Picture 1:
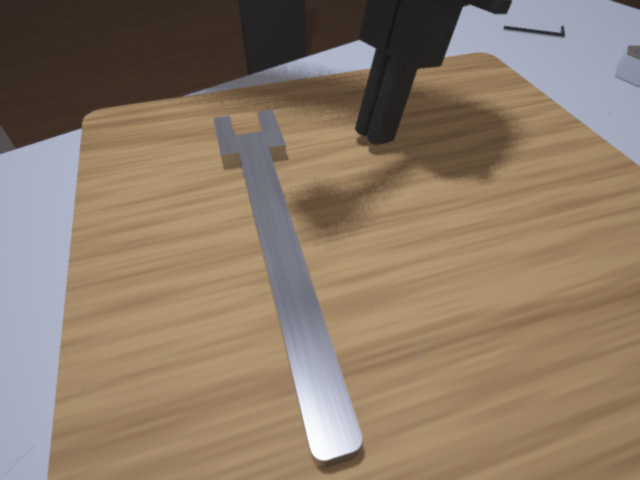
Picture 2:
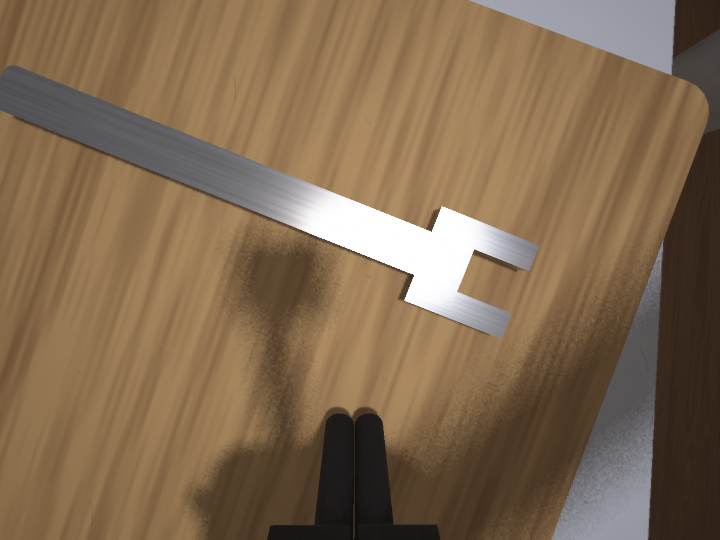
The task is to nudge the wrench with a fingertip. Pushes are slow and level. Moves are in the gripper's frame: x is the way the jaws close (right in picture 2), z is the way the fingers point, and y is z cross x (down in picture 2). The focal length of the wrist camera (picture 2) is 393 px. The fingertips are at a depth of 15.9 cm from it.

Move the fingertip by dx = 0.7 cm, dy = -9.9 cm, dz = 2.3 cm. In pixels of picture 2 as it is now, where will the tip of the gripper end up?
[373, 180]

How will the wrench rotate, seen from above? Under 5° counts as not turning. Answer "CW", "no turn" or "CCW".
CCW
